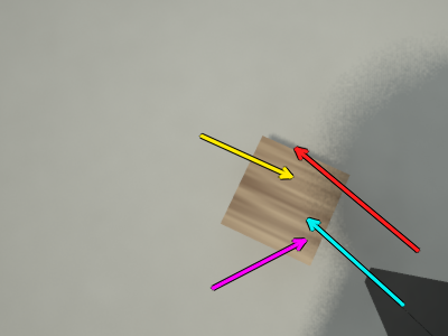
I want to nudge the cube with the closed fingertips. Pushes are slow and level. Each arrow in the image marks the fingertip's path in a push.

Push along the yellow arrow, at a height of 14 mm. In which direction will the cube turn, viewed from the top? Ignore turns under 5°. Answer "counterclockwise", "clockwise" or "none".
clockwise
